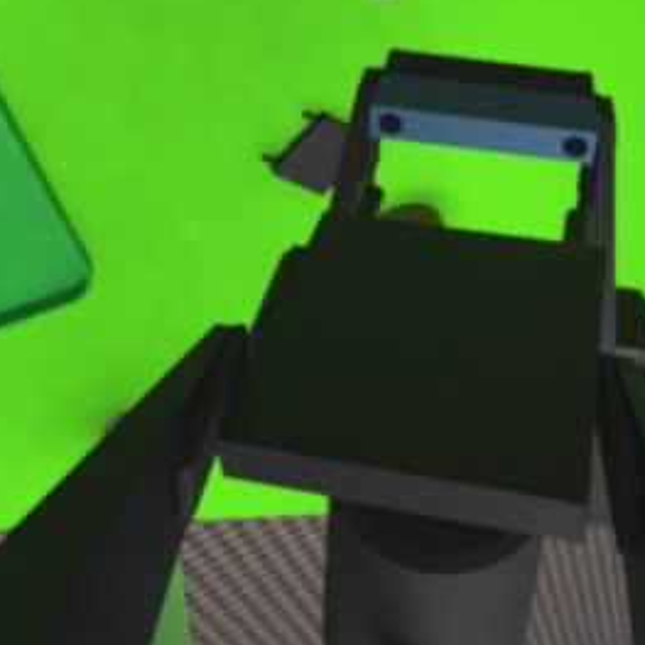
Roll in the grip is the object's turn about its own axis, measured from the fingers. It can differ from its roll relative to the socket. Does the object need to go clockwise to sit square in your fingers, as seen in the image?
Yes
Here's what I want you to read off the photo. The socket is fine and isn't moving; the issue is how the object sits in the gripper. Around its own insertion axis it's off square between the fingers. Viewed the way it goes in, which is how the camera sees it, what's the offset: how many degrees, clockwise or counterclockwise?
6.0 degrees counterclockwise
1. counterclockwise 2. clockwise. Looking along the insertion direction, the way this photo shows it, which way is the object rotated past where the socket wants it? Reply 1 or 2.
1
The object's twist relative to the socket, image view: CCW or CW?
CCW
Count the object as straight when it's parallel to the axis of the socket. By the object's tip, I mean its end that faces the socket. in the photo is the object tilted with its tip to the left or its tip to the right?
right
